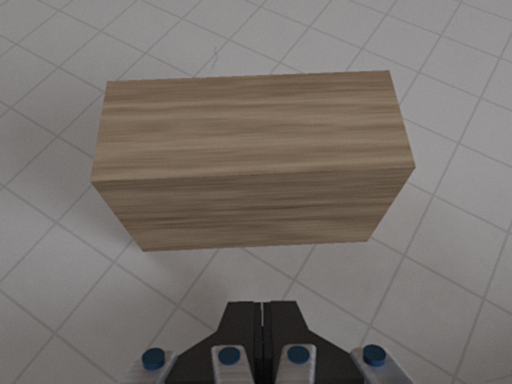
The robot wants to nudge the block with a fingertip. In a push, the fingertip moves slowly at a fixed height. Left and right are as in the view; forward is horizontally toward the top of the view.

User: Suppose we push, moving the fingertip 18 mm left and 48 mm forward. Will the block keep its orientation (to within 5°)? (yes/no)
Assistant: no

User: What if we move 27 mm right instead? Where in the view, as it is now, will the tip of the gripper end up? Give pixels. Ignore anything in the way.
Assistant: [367, 334]

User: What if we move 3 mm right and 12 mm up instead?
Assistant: [276, 326]
